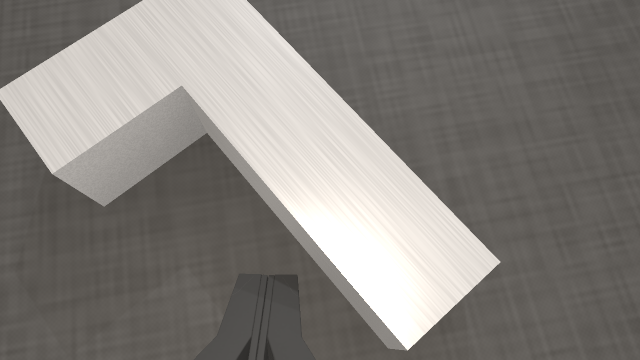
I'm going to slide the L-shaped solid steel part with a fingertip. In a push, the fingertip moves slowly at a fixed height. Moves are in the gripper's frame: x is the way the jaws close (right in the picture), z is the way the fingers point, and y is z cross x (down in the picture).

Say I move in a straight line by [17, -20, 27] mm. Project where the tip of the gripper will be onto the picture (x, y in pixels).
[334, 179]

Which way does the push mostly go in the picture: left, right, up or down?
up

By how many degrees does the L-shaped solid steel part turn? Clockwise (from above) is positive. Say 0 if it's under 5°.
-22

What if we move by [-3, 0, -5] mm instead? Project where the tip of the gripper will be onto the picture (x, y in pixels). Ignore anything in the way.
[256, 311]

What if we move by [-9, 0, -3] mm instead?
[233, 302]

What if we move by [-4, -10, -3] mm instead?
[252, 277]
